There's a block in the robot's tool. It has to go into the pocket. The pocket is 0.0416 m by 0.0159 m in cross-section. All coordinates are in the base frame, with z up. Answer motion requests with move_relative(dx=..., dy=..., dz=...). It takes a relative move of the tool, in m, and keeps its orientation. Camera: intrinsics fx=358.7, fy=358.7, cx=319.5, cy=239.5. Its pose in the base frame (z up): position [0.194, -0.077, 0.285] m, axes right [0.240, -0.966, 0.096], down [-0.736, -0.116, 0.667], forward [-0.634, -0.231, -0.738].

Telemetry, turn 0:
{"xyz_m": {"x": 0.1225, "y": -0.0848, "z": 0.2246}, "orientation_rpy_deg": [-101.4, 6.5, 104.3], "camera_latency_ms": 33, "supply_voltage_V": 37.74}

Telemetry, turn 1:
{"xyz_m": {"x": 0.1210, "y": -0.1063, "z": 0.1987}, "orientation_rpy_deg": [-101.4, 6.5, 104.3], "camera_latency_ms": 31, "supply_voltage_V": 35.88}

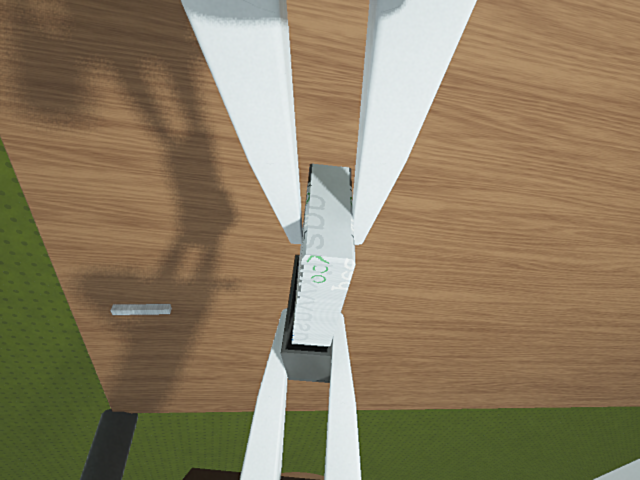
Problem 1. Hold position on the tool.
move_relative(dx=0.0000, dy=0.0000, dz=0.0000)
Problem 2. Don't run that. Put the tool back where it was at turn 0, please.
move_relative(dx=0.0015, dy=0.0215, dz=0.0259)
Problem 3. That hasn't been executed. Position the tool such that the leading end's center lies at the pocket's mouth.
move_relative(dx=-0.0023, dy=0.0002, dz=-0.0009)
